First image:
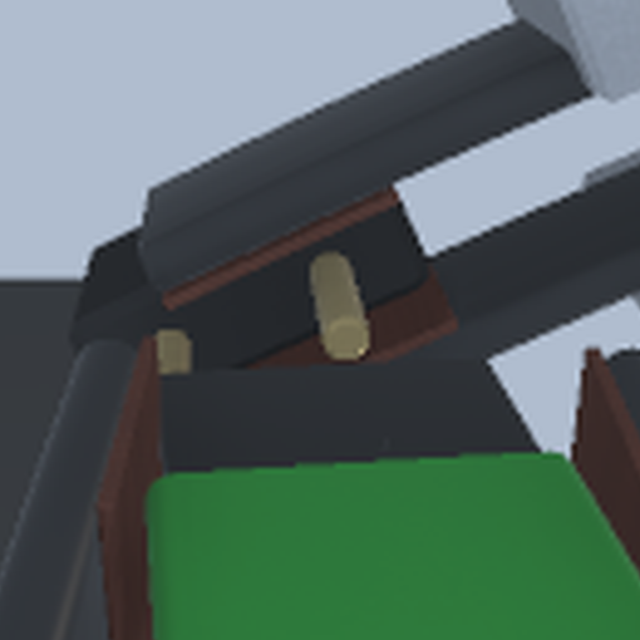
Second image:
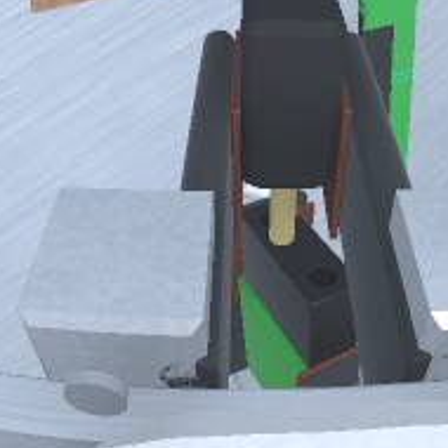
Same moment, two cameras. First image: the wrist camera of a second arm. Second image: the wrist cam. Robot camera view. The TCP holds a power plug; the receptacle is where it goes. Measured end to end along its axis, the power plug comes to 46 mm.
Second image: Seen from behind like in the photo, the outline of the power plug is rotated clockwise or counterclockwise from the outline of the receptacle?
clockwise

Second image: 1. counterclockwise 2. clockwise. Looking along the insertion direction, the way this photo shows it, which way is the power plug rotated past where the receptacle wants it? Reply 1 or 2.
2

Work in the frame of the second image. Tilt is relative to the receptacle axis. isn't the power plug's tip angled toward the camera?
no

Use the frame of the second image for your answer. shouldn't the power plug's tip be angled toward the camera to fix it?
yes

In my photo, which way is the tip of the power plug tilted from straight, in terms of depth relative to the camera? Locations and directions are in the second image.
Away from the camera

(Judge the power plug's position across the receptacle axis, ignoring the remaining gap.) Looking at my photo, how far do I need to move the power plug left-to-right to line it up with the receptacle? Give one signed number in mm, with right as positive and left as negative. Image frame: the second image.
+3.0 mm

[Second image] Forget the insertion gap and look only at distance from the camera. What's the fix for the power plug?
Move it toward the camera.

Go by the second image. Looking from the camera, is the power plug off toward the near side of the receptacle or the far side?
Far side

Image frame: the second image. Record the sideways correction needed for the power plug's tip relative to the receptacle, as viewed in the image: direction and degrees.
Right, 3°

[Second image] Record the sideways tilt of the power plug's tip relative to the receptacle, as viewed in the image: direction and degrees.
Left, 3°

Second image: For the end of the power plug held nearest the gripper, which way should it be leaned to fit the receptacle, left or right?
left
